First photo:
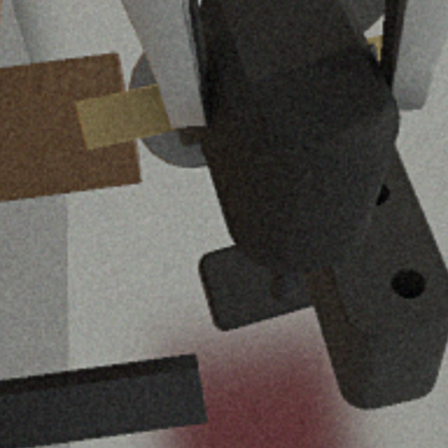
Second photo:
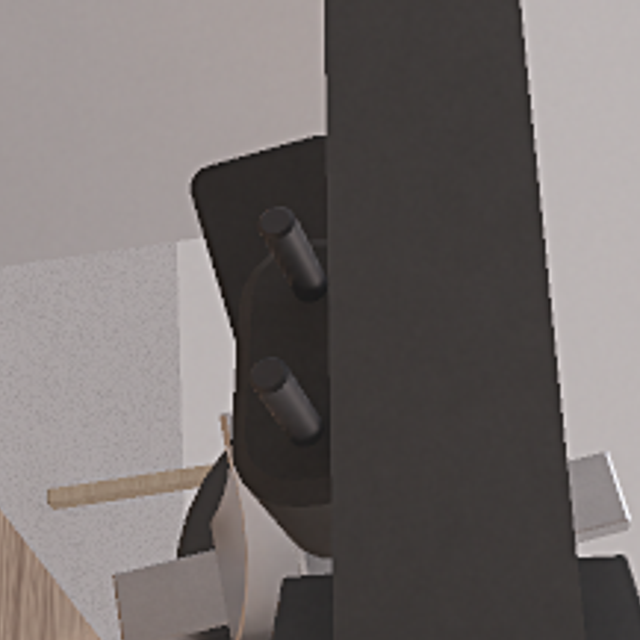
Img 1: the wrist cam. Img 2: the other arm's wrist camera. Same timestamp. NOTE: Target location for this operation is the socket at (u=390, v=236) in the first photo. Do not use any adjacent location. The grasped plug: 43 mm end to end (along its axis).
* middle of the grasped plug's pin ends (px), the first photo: (266, 243)
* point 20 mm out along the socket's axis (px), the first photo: (400, 160)
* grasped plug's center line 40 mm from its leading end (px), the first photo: (295, 64)
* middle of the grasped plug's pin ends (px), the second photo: (271, 294)
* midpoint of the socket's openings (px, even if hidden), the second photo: (457, 253)
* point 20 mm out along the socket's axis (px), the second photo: (460, 336)
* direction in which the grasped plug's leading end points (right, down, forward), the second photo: [-0.13, -0.45, -0.88]
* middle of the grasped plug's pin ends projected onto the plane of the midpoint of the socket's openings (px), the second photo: (267, 281)
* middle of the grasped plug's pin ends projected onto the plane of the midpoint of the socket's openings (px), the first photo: (267, 253)
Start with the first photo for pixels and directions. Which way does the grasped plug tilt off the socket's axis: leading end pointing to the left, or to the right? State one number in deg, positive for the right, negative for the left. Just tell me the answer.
-8
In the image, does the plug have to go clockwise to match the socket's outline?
Yes.
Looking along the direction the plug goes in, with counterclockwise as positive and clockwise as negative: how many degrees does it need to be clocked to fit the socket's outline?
-2°
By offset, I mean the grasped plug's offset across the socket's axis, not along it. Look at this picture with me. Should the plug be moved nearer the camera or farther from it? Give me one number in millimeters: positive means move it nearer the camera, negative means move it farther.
-3.9 mm
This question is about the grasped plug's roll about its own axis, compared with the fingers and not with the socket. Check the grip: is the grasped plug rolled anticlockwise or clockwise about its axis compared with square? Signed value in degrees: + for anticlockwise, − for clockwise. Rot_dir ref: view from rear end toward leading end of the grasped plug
14
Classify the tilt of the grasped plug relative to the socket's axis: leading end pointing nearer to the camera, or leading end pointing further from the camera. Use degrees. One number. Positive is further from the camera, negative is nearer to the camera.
-1
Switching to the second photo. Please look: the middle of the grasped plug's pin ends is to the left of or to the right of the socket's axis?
left
